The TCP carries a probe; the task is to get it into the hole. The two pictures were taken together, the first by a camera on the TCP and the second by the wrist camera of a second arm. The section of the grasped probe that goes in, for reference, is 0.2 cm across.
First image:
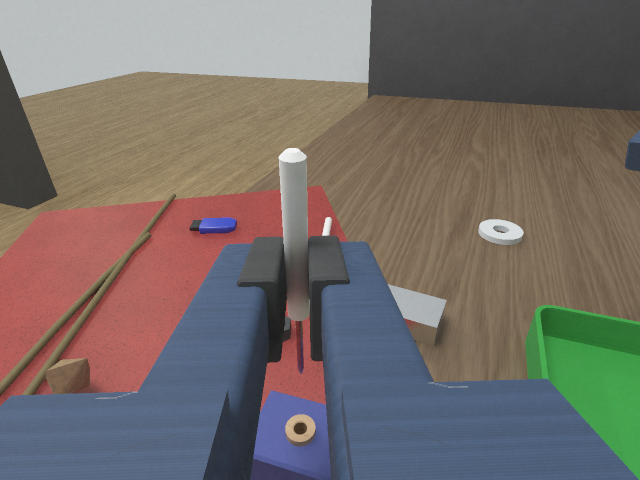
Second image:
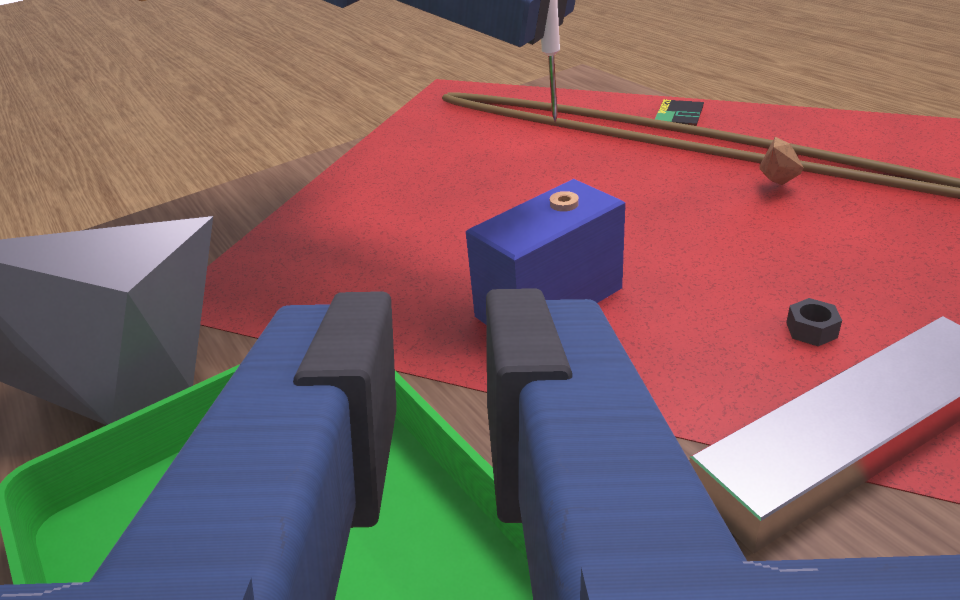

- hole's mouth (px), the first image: (300,427)
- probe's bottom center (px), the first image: (301,373)
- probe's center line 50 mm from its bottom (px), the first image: (295,242)
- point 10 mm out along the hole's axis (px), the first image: (299,410)
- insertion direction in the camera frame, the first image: [0.02, 0.85, 0.52]
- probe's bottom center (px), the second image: (555,122)
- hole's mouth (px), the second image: (564,198)
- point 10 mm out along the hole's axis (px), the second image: (563,174)
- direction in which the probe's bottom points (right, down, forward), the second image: [0.12, 0.80, 0.59]
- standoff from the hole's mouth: 30.8 mm
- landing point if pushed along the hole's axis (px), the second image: (557,199)
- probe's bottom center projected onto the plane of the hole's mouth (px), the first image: (305,432)
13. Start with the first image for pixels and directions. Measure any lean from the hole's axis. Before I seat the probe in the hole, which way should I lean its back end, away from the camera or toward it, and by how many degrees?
Away from the camera, by 2 degrees.
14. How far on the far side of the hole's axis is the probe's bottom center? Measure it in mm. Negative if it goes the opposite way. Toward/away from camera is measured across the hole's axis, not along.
-2.2
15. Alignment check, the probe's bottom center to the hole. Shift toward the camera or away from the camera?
away
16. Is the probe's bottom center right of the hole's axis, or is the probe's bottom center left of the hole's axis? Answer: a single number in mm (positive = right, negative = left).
1.5
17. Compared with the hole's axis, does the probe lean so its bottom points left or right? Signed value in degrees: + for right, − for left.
-1
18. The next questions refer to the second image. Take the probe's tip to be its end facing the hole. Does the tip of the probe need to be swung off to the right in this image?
No.
